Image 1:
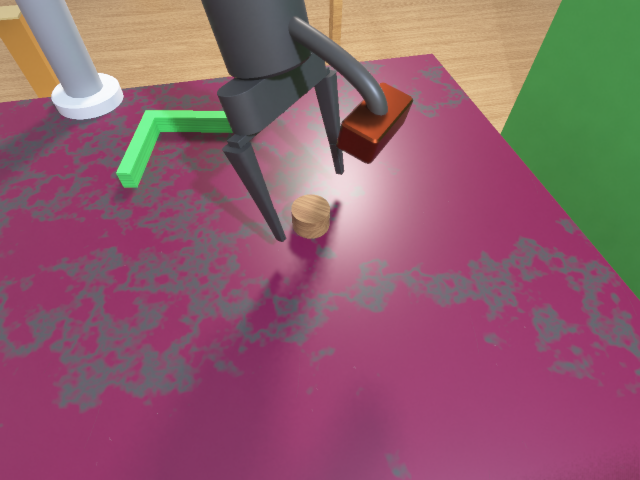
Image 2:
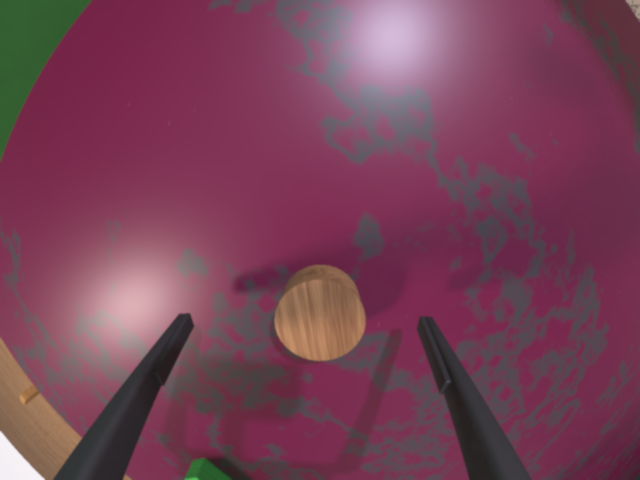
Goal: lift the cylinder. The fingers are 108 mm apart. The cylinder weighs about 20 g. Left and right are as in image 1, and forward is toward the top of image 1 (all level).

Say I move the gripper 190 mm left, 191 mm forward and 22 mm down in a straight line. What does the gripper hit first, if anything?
The L-shaped part
